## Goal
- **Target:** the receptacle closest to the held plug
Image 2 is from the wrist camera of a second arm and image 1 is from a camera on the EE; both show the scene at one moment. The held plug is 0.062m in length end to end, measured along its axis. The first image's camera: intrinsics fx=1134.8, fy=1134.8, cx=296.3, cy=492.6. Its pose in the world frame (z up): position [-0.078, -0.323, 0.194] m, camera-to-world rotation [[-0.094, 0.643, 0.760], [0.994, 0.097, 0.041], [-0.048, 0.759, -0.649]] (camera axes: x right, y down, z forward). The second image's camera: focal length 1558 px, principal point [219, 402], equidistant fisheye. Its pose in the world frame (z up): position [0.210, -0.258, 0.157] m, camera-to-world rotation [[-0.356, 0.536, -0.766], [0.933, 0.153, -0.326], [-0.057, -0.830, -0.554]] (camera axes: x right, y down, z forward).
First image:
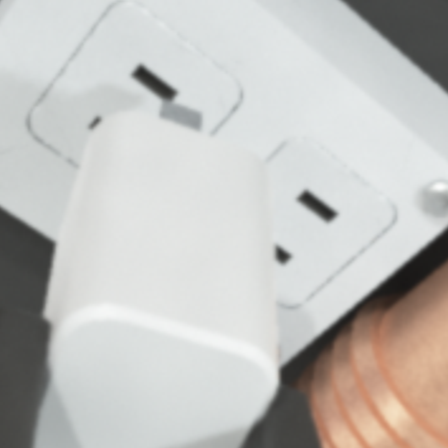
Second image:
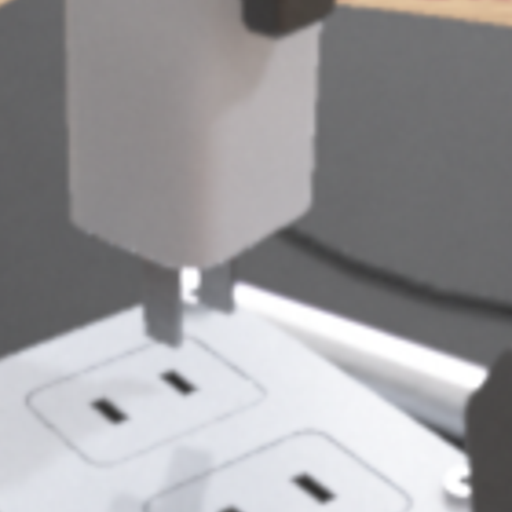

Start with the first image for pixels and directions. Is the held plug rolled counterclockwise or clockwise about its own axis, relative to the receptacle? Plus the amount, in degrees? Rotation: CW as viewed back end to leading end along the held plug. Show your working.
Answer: Across its leading end, its midline runs from [149, 135] to [187, 149]
Matched to the receptacle, that would run from [152, 131] to [185, 153]
So it's rolled about 18° counterclockwise
So: Counterclockwise, 18°
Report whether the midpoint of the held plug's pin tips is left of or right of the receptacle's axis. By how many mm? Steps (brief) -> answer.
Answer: Leading end at [168, 142], receptacle at [132, 110]
Gap along the axis ≈ 12.5 mm
Pushed straight in, it lands at [178, 100]
Its miss has a component of 41.6 px right
Scale that way ≈ 6.15 px/mm
Offset = 41.6 / 6.15 = 6.8 mm
So: Right, 6.8 mm
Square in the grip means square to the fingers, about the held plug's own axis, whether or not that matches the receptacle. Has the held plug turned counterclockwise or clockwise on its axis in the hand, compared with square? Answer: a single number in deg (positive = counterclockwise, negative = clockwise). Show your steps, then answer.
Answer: Across its leading end, its midline runs from [149, 135] to [187, 149]
Square in the fingers, that would run from [149, 135] to [187, 149]
So it's rolled about 0°
So: 0
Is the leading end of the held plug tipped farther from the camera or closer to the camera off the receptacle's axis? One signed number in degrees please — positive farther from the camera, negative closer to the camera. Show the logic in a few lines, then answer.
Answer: If it were straight, the held plug would be seen about 33° from end-on
It's seen about 32° from end-on
Its back end leans 33 - 32 = 1° closer to the camera, so its leading end points farther from the camera
So: 1
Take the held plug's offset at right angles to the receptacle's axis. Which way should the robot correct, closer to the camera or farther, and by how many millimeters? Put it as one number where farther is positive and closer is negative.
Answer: +4.3 mm
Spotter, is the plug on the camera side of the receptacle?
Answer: Yes
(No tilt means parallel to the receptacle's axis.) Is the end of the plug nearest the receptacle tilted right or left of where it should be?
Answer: left
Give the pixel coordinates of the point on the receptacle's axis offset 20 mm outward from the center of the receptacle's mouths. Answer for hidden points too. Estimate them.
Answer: [114, 179]
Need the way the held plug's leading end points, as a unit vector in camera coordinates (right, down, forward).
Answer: [-0.03, -0.75, 0.66]
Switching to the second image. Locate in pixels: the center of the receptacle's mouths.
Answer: [144, 396]
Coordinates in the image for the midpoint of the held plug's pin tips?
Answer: [189, 325]
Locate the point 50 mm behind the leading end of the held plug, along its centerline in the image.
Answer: [194, 12]
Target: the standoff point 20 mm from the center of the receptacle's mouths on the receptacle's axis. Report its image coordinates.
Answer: [133, 285]
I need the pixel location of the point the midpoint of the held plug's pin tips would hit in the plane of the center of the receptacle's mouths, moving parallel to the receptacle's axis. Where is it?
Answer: [195, 394]
